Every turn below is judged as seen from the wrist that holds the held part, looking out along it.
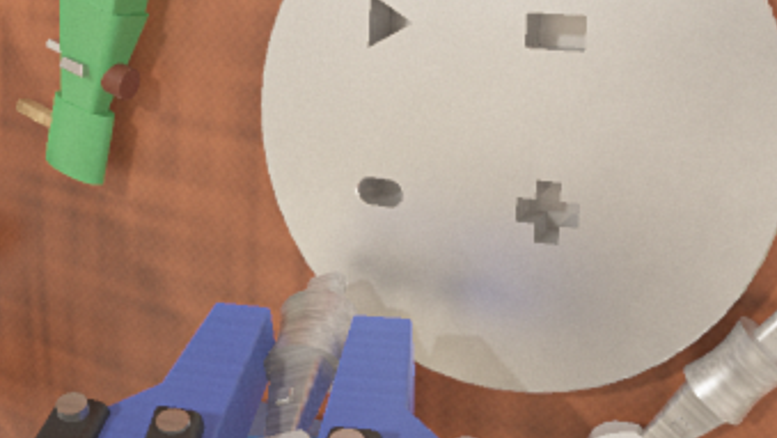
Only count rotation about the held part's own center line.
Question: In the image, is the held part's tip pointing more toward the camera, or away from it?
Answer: away
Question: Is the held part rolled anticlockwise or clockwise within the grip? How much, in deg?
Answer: anticlockwise, 25.6°
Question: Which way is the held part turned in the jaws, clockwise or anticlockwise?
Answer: anticlockwise
